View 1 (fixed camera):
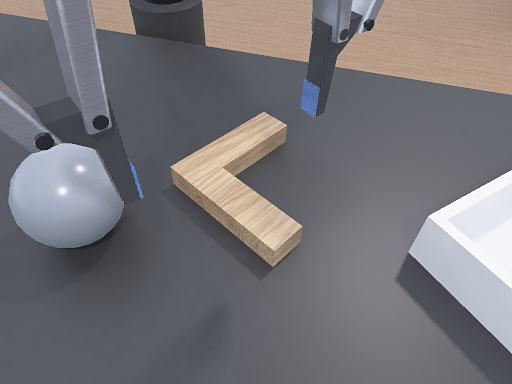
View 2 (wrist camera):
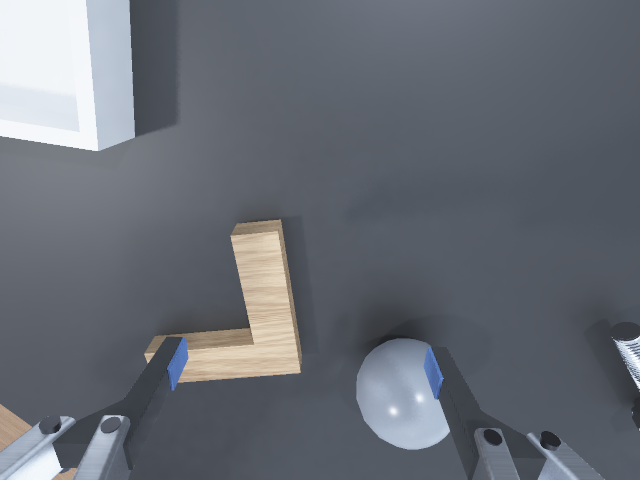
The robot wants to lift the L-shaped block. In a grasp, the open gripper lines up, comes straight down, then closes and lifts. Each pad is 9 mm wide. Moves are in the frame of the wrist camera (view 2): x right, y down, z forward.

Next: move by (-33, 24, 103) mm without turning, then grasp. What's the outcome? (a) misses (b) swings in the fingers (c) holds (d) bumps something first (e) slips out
d

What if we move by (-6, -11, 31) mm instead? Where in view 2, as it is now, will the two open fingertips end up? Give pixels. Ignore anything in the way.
(198, 301) and (391, 309)

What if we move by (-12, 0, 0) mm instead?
(152, 347) and (391, 356)

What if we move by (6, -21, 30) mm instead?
(224, 278) and (418, 286)

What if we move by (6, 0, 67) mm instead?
(242, 312) and (400, 318)

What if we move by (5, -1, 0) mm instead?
(203, 346) and (440, 355)

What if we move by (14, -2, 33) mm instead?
(244, 321) and (435, 328)
